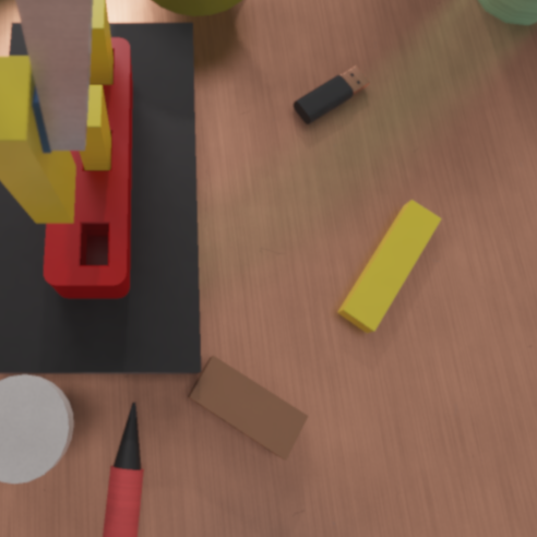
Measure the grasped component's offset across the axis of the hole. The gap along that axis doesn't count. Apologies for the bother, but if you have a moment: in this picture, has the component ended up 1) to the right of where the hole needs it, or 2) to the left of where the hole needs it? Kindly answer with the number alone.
2
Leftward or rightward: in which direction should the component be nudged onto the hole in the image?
Rightward
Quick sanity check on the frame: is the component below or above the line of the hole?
Below
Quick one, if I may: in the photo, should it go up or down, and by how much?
Up, 4 mm
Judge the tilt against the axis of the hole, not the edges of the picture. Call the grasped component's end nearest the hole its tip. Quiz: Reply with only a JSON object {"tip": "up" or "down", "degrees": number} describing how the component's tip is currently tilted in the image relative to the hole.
{"tip": "up", "degrees": 2}
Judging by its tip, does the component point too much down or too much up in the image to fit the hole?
up
